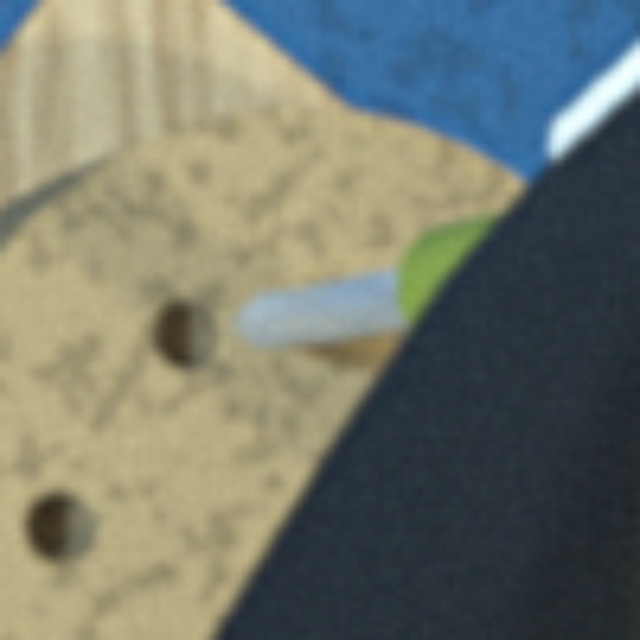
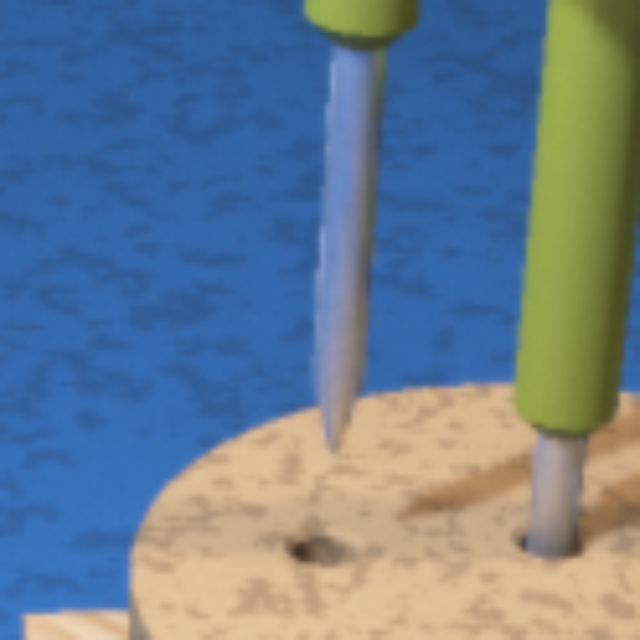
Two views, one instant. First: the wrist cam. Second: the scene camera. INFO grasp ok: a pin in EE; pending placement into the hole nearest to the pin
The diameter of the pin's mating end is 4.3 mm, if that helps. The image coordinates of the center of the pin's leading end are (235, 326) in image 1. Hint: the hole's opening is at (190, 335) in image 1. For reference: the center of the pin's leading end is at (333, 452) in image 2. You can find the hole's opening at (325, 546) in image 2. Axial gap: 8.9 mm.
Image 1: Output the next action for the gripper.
It's lined up and straight, so guide it straight in.
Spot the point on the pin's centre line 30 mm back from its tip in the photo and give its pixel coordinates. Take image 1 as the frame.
(402, 299)
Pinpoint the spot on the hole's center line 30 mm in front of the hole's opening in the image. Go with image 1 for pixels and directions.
(339, 307)
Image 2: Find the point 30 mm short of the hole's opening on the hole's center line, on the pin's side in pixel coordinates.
(343, 220)
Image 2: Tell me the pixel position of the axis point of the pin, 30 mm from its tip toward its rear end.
(355, 113)
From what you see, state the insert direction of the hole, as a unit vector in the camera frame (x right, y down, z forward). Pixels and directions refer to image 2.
[-0.06, 0.86, 0.51]
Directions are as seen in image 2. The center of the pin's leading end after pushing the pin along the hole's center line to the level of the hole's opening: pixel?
(328, 544)
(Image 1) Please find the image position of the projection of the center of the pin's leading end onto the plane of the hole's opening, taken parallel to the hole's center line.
(196, 334)
